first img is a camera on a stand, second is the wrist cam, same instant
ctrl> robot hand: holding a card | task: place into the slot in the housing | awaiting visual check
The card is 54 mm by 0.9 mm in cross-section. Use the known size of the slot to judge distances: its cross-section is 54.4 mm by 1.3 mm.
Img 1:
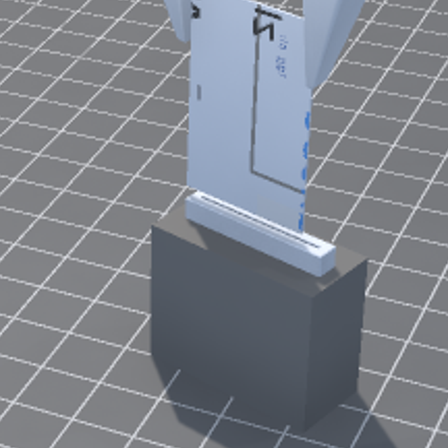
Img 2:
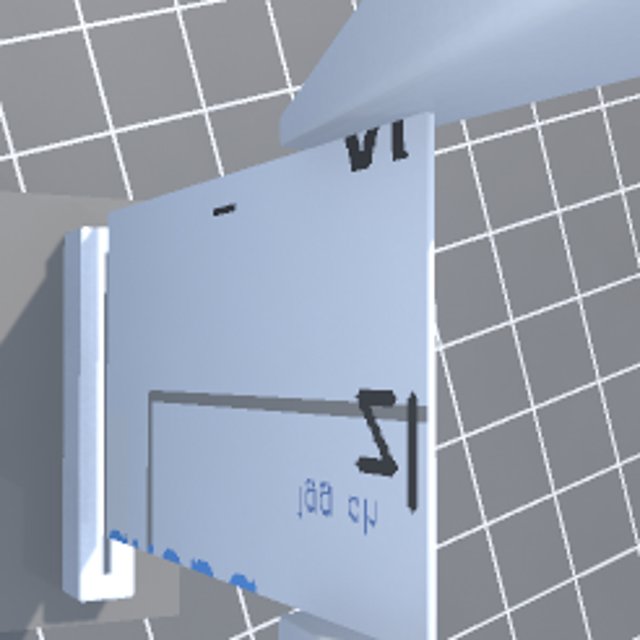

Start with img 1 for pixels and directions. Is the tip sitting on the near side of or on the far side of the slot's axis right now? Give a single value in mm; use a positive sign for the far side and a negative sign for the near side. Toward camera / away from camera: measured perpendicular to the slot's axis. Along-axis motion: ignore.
3.1
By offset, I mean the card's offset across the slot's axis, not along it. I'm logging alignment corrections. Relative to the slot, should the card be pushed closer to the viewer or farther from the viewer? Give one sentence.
It should be pushed closer to the viewer.
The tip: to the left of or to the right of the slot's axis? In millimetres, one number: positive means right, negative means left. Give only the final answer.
-6.0
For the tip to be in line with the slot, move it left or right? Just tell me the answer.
right
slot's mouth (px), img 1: [259, 221]
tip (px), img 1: [243, 209]
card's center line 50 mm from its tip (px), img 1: [249, 91]
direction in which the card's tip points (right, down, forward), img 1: [0.03, 0.87, 0.50]
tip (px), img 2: [109, 374]
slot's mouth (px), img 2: [108, 413]
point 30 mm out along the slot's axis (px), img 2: [182, 422]
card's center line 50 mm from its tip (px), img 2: [255, 378]
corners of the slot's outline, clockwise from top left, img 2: [105, 258], [112, 259], [111, 568], [103, 569]
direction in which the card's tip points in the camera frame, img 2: [-0.42, 0.02, 0.91]
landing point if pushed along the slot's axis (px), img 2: [102, 374]
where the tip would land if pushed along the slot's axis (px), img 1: [243, 216]
